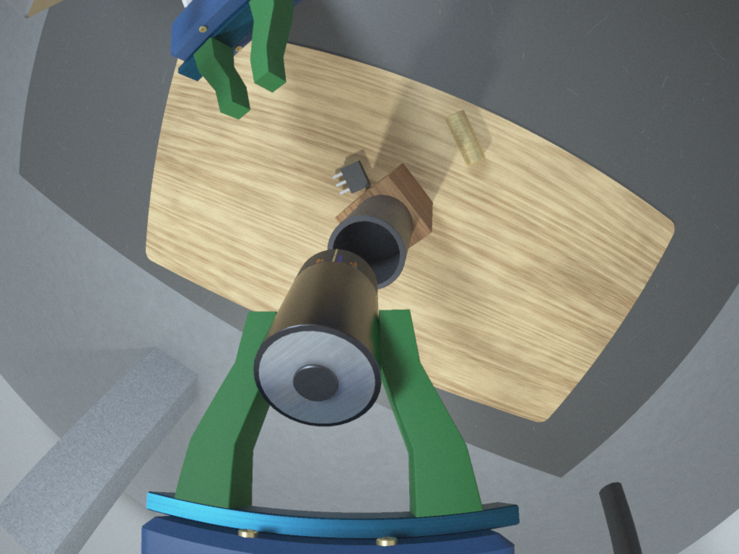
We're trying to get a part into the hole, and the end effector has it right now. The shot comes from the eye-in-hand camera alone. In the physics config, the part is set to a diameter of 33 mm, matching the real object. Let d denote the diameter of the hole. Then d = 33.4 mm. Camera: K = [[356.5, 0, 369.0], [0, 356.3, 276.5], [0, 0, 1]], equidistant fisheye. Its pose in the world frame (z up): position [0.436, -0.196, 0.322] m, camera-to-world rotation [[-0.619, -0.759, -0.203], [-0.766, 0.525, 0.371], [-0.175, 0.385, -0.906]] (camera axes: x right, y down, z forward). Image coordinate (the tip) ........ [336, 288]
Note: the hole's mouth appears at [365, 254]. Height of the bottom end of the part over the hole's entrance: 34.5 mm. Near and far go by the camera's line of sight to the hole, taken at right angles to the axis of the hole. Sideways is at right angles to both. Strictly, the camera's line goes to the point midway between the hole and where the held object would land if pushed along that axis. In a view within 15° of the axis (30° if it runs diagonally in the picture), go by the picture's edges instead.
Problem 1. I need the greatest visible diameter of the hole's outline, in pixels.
68
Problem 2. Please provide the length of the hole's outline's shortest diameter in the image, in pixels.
63
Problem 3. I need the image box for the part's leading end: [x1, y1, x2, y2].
[296, 248, 377, 323]
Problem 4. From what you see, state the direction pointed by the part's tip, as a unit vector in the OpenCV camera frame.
[0.00, -0.36, 0.93]
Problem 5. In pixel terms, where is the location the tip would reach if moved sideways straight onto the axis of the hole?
[349, 283]
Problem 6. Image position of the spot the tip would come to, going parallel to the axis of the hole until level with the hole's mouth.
[354, 259]
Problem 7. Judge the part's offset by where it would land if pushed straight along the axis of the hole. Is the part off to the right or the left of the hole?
It's off to the left.
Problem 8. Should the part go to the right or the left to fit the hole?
It should go to the right.
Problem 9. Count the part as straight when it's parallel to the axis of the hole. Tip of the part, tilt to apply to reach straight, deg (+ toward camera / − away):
7°
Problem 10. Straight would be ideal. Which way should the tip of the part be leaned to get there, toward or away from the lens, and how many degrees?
Toward the lens, 7°
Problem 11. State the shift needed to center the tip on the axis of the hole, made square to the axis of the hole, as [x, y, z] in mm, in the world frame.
[-1.3, -5.9, 0.0]
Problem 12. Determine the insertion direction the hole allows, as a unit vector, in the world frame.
[0.00, 0.00, -1.00]
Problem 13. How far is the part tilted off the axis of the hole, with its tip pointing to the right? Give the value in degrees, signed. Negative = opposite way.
-8
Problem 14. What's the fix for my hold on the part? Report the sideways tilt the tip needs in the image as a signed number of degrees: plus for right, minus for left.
8°
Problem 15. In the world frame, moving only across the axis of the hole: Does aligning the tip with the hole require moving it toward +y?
No
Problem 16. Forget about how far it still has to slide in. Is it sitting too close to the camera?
No
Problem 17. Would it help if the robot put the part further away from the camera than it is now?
No
